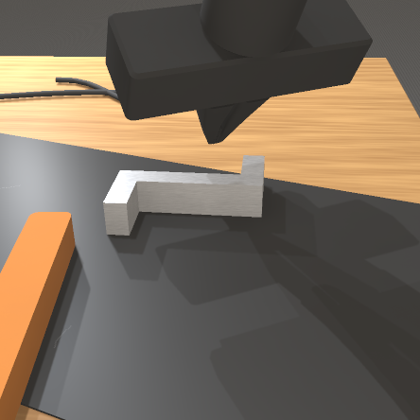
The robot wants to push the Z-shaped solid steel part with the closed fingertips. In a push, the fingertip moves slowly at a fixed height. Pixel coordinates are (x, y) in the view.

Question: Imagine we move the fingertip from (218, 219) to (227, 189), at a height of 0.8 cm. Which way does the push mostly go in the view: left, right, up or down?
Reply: up

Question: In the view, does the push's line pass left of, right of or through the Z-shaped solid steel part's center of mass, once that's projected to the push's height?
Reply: Right of it

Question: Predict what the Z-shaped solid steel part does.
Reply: It slides, and turns counterclockwise by about 25° (seen from above).
